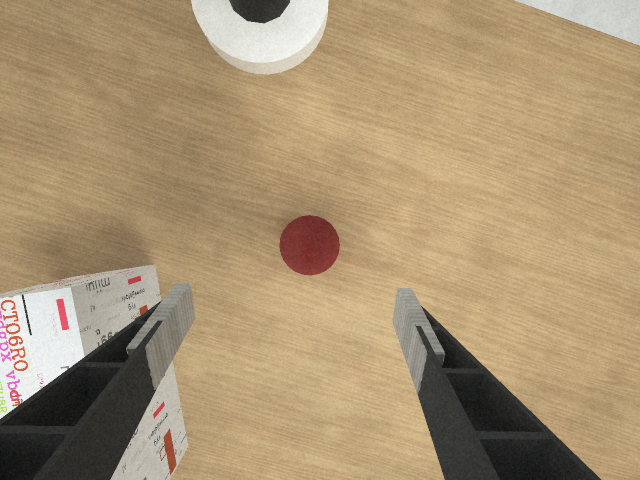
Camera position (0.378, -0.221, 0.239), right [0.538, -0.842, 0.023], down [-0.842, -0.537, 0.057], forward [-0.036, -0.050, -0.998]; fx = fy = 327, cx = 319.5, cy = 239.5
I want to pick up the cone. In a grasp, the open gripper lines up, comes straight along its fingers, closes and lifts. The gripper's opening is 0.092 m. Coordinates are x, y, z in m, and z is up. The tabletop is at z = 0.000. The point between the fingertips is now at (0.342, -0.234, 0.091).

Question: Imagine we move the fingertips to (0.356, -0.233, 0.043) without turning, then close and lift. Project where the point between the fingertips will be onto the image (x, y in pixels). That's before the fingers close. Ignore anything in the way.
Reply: (309, 263)

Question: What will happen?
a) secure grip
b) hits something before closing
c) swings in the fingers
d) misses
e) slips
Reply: a

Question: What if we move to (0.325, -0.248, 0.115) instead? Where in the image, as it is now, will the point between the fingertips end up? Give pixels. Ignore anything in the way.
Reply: (297, 373)

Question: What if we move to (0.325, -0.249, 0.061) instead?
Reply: (304, 329)

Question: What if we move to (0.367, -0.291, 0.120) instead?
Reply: (453, 346)

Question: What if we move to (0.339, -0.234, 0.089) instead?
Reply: (291, 308)

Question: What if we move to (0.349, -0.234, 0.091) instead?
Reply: (303, 290)

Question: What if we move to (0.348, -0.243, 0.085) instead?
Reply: (316, 299)

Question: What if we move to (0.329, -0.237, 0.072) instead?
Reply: (286, 318)

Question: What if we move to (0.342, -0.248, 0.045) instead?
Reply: (318, 296)
